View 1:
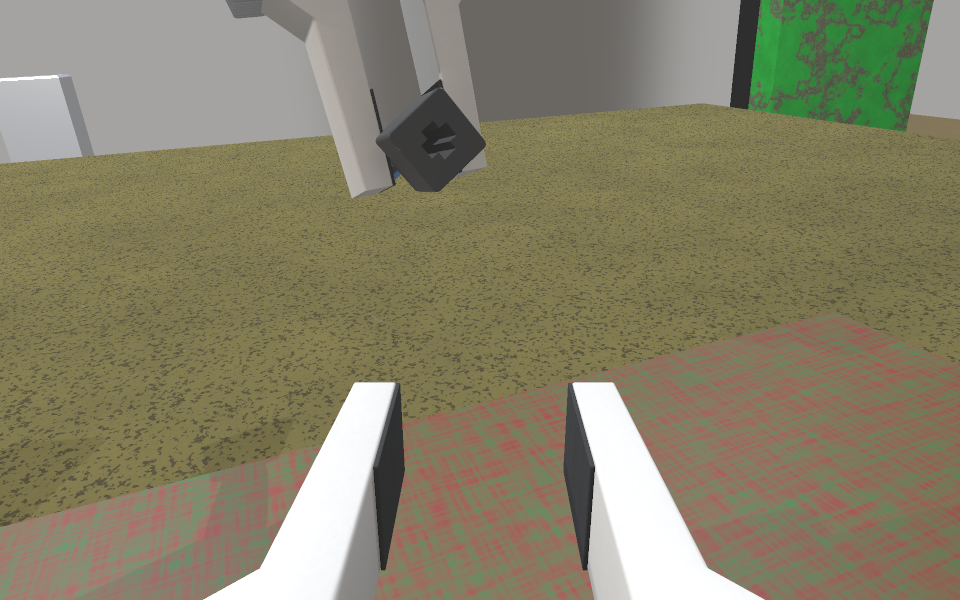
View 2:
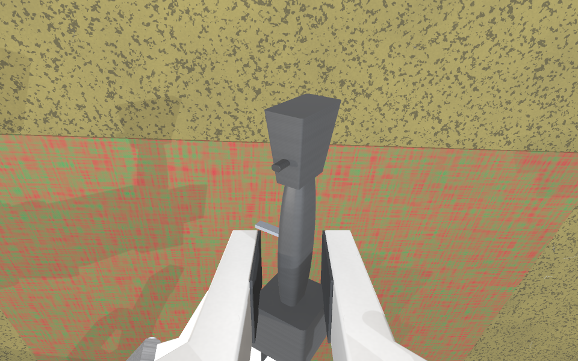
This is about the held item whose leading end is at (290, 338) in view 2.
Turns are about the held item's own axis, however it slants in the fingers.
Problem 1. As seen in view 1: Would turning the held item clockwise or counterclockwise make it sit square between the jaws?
Clockwise

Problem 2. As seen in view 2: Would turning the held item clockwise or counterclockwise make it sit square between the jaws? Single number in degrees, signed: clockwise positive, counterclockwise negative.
-31

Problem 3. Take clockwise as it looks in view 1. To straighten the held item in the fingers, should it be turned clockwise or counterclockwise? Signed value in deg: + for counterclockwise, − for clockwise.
-31

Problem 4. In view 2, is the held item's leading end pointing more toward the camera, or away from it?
Away

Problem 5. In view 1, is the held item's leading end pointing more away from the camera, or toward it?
Toward
